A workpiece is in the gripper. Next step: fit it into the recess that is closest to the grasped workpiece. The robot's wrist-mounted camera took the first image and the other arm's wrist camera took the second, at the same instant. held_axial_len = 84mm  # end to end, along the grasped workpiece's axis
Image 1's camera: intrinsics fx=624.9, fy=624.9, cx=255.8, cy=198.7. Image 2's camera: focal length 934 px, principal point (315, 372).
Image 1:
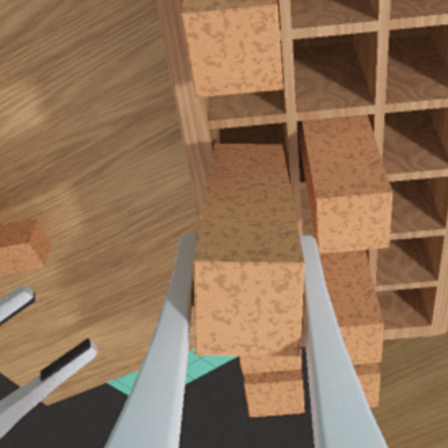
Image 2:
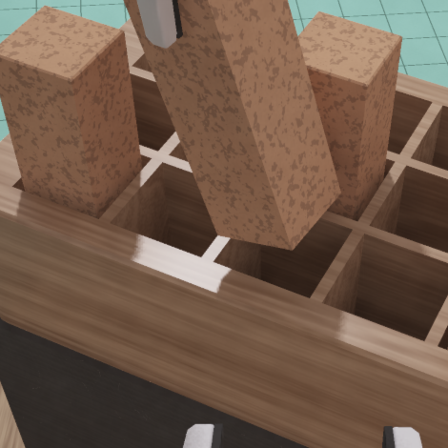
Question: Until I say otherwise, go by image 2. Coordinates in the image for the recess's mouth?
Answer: (284, 245)

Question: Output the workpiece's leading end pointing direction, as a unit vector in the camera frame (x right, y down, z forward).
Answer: [0.25, 0.69, 0.68]

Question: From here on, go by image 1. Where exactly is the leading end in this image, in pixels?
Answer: (247, 175)

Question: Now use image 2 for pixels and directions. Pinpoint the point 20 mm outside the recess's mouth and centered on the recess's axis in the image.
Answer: (285, 182)

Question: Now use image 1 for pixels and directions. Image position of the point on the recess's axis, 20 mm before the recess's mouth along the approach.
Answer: (253, 194)

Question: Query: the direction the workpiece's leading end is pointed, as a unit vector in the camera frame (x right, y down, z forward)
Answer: [-0.01, -0.36, 0.93]

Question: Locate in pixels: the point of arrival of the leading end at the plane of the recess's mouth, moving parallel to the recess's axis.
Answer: (246, 156)

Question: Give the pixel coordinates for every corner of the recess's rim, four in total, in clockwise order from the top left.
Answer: (208, 129), (286, 122), (290, 183), (218, 190)

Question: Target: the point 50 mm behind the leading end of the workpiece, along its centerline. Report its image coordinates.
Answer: (248, 240)

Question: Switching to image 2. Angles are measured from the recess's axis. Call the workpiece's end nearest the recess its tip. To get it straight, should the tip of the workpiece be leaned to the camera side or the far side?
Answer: Lean it 8.3° to the far side.

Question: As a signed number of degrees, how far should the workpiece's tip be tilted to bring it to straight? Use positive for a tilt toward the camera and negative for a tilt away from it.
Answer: -8.3°

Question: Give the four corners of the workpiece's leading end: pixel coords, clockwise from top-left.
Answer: (268, 184), (339, 195), (292, 250), (220, 236)

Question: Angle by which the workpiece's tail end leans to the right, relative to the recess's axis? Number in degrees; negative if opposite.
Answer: -16.7

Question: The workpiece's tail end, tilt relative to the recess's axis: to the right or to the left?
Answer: left

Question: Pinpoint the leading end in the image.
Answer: (279, 215)

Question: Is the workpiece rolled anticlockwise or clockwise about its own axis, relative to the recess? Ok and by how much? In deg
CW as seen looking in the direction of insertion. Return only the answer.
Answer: clockwise, 6.7°

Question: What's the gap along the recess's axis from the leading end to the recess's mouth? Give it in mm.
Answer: 11 mm

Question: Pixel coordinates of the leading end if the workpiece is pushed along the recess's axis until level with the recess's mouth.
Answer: (279, 248)

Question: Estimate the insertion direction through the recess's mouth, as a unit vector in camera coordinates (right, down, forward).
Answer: [-0.05, 0.60, 0.80]

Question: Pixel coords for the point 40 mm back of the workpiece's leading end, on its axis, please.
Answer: (226, 58)

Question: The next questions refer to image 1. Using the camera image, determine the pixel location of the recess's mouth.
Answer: (251, 157)

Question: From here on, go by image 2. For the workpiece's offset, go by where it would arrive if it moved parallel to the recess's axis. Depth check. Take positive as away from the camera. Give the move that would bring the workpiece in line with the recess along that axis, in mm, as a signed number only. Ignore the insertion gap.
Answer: +1

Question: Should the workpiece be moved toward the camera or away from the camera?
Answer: away from the camera
